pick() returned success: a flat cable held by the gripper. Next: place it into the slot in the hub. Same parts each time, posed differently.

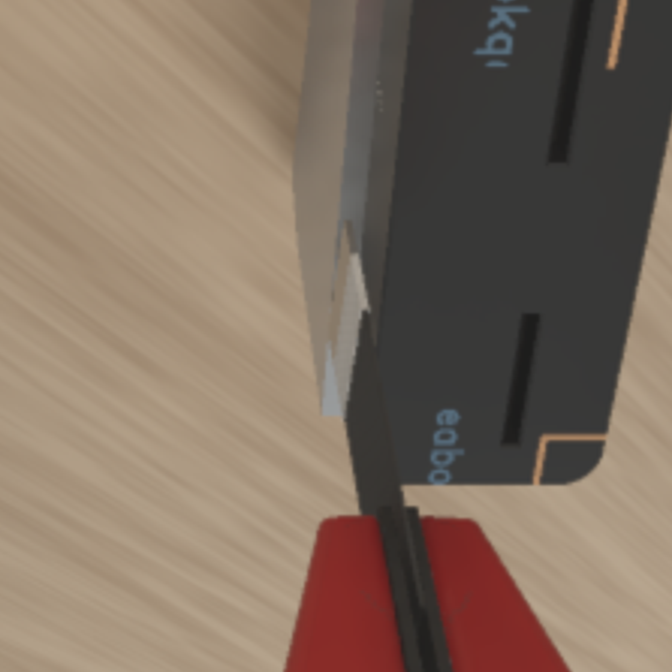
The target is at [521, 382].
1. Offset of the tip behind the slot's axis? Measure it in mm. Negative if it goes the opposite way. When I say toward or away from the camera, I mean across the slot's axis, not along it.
-17.8
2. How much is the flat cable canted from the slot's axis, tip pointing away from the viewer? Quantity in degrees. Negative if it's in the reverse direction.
-13.6

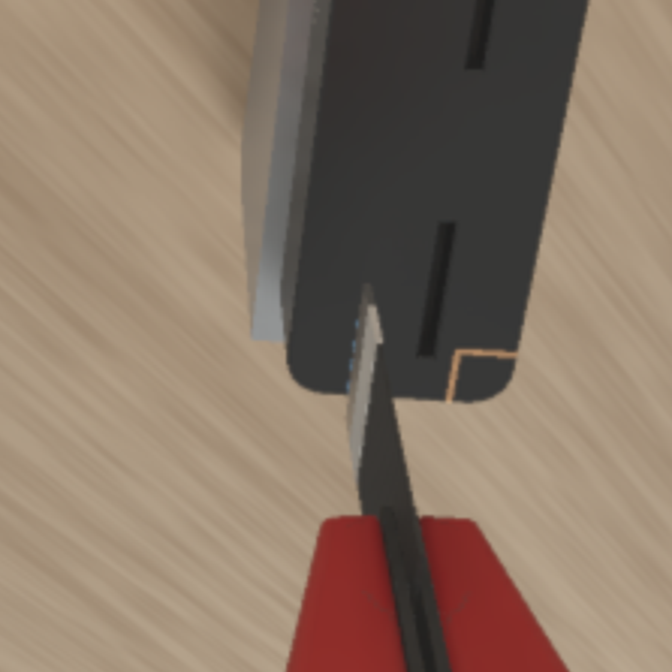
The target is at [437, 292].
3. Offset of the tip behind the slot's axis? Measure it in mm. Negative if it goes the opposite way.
-3.0
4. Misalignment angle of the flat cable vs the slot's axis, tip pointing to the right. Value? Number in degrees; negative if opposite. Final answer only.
0.2
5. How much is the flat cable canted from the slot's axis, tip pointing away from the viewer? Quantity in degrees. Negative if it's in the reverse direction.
0.3

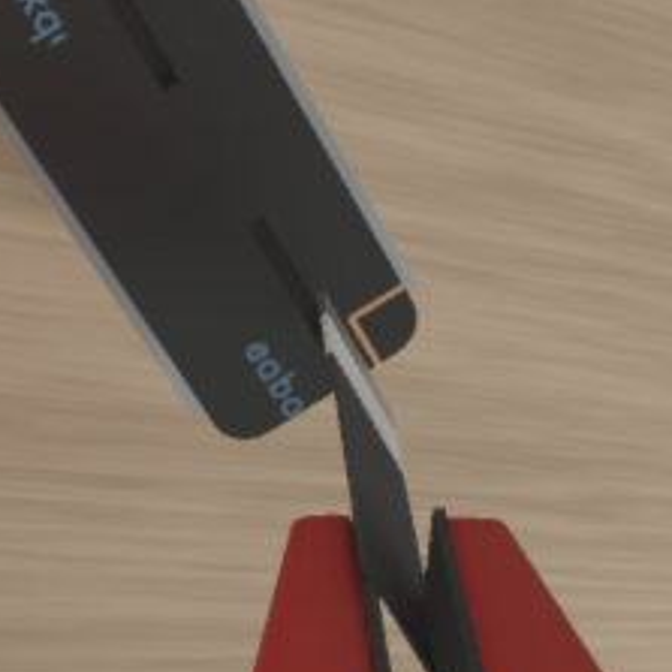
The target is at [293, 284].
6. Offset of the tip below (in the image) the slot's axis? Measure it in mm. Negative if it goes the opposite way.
2.8
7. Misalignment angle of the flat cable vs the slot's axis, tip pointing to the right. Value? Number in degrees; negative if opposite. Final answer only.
11.3
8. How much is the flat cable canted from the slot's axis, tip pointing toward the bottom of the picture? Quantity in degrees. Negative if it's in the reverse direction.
-6.2

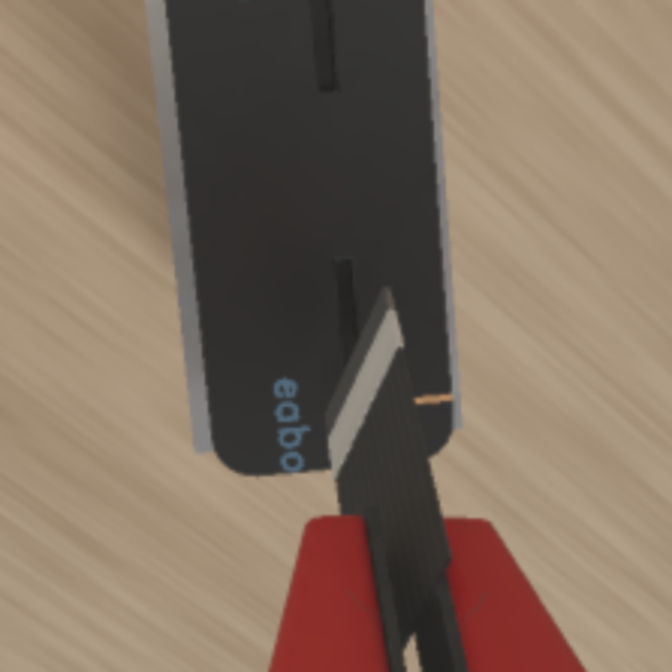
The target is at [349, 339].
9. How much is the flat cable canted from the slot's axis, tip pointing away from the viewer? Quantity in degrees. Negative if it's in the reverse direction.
-13.6

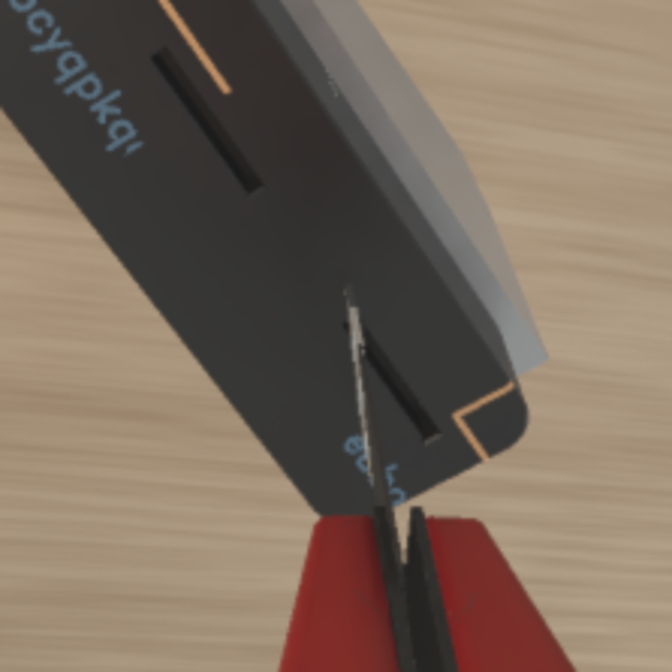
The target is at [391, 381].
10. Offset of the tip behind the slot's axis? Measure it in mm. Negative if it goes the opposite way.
-4.4
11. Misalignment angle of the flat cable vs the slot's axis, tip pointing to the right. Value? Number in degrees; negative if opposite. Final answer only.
0.2
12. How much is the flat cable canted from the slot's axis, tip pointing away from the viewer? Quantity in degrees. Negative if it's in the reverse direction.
-0.1

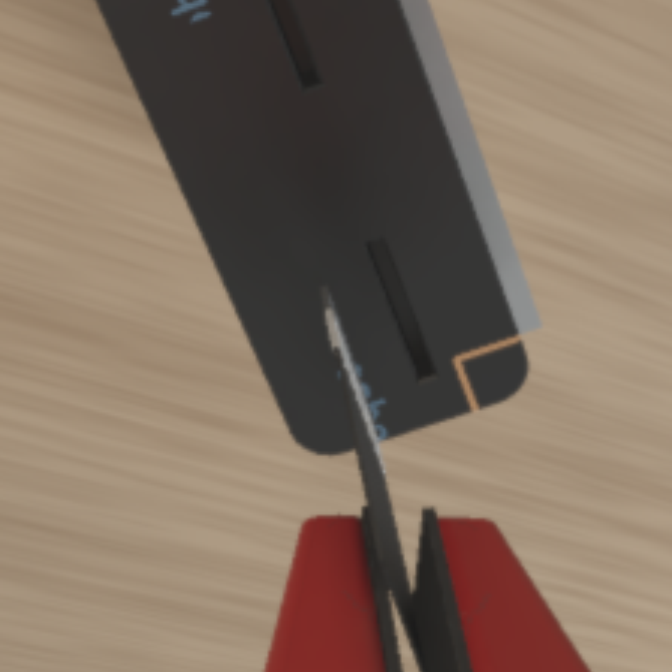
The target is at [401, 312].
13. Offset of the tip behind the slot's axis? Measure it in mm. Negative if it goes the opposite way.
2.7
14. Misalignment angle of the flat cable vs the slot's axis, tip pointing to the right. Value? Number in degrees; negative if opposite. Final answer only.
-1.4
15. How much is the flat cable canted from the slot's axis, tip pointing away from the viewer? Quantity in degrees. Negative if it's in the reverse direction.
-0.8
